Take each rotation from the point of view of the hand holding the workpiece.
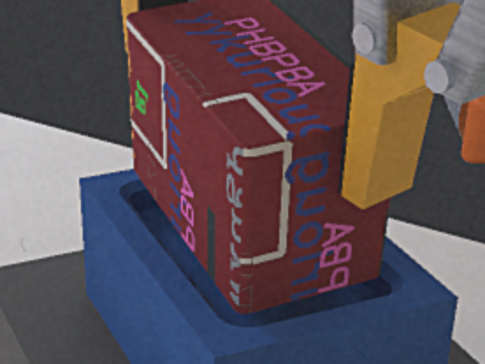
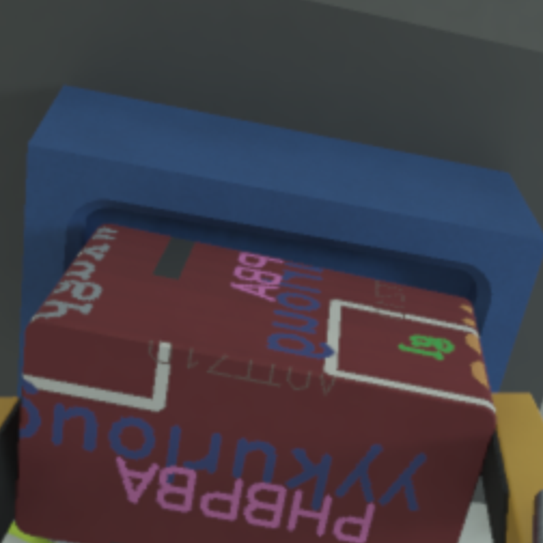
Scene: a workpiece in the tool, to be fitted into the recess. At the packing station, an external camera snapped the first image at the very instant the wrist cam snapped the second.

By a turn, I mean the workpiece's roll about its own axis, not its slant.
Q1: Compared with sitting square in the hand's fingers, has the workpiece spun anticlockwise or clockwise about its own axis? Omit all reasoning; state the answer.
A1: Clockwise
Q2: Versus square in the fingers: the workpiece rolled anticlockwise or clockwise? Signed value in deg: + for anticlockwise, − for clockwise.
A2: -13
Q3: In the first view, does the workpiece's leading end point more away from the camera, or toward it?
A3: Away
